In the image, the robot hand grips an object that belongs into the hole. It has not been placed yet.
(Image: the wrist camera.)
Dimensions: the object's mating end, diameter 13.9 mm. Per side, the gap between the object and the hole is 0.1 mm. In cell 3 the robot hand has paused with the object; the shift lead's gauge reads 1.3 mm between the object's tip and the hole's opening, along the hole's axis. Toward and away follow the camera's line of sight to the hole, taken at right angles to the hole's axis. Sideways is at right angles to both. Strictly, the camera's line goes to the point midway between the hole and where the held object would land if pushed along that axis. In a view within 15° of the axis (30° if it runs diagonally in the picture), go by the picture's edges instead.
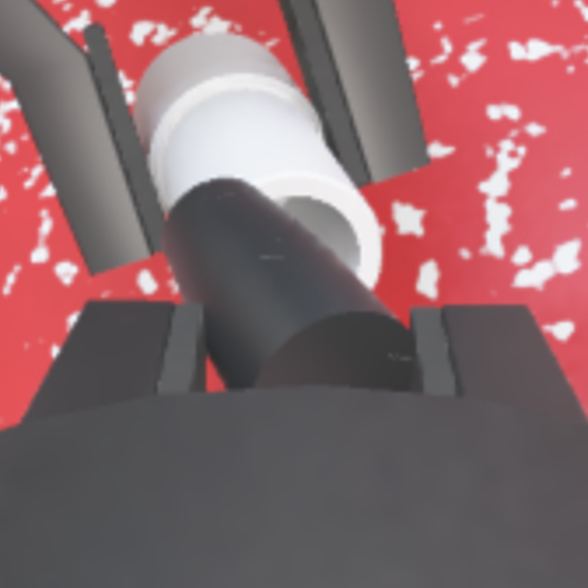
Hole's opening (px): [290, 262]
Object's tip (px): [217, 229]
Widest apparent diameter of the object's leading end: 116 px
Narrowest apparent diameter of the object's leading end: 96 px
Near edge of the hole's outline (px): [264, 202]
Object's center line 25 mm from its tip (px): [323, 375]
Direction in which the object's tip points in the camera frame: [-0.39, -0.47, 0.79]
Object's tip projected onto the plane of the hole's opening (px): [215, 224]
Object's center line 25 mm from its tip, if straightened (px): [267, 355]
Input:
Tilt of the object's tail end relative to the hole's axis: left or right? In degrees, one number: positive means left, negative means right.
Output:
-8
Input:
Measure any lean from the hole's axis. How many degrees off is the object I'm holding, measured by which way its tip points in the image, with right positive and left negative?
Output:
-8°
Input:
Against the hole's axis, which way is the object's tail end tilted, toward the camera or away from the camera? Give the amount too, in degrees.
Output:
Away, 10°
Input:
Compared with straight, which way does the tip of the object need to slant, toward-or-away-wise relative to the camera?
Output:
Away from the camera
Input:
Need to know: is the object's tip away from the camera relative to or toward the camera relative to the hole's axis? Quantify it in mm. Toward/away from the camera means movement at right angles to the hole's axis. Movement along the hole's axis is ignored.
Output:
Toward, 7.1 mm
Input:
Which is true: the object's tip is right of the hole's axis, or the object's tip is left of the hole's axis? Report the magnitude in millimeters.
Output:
Left, 5.1 mm
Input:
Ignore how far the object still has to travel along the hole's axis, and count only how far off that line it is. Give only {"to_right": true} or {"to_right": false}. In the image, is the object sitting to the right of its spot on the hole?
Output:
{"to_right": false}
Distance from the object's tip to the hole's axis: 8.7 mm
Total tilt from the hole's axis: 12°
